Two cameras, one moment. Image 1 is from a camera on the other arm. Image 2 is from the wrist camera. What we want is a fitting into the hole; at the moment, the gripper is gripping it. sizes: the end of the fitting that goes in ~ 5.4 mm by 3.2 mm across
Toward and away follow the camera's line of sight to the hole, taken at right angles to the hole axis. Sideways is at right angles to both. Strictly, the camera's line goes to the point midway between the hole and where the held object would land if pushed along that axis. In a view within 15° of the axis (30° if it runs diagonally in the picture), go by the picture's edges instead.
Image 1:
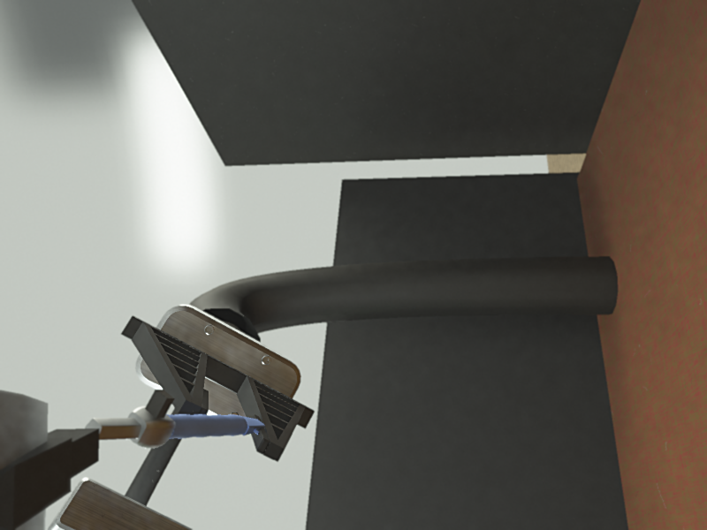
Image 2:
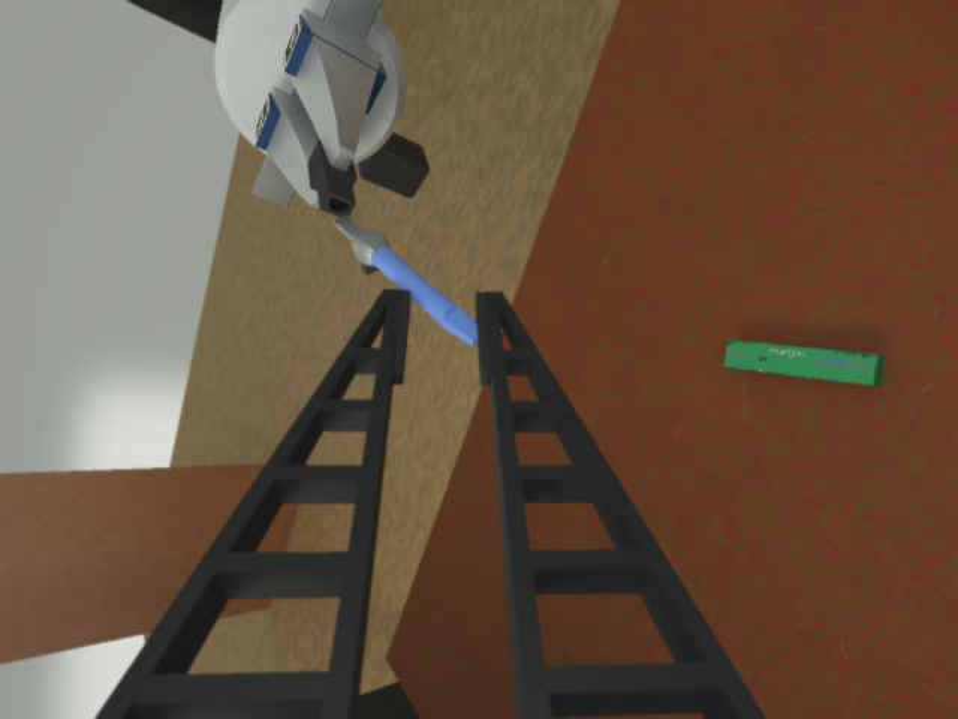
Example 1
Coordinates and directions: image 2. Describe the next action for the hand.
Tilt the fitting's rear end 27 deg left and 4 deg toward the camera, pivoting on its tip. Turn it 29 deg clockwise, as seen from its rear end. Move the fitting 3.1 mm toward the camera. Then slide it straight in.
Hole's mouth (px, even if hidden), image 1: (77, 445)
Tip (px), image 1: (94, 428)
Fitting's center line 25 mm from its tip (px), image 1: (173, 426)
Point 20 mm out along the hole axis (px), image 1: (118, 423)
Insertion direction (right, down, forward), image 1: [0.02, -0.06, -1.00]
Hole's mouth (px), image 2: (338, 206)
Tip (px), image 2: (340, 221)
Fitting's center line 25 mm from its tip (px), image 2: (387, 262)
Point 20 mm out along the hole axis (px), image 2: (344, 242)
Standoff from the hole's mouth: 3.7 mm
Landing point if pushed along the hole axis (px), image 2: (339, 215)
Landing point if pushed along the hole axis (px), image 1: (85, 432)
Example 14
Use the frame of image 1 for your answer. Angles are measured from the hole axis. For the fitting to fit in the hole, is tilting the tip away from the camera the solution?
No
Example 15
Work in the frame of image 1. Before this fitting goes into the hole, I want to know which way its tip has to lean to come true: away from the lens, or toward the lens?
Toward the lens
